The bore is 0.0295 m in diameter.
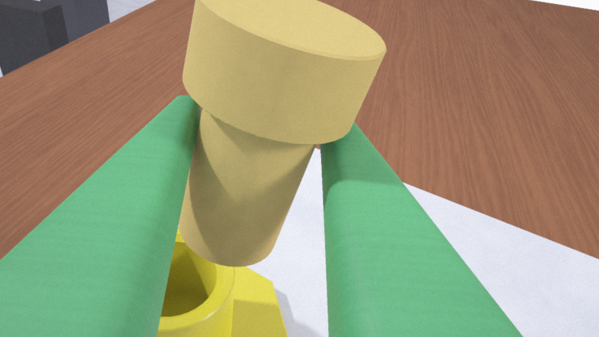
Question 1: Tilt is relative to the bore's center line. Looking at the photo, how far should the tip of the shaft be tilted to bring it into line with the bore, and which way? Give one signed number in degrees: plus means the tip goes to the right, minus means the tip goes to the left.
11°
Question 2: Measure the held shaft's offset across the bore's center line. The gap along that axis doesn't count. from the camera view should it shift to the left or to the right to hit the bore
to the left
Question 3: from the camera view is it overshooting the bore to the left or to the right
to the right
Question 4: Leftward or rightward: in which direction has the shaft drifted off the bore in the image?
Rightward
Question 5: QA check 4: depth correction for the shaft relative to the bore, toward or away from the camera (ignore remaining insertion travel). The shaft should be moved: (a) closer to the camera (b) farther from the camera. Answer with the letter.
b
